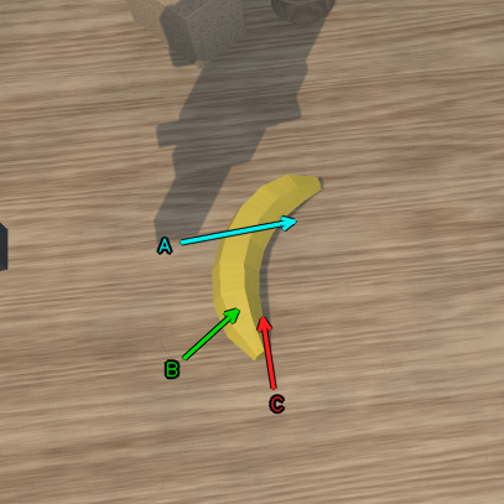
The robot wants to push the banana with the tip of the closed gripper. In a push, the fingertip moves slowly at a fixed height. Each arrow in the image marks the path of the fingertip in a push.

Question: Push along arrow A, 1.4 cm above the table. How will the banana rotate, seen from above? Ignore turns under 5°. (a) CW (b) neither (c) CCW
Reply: a
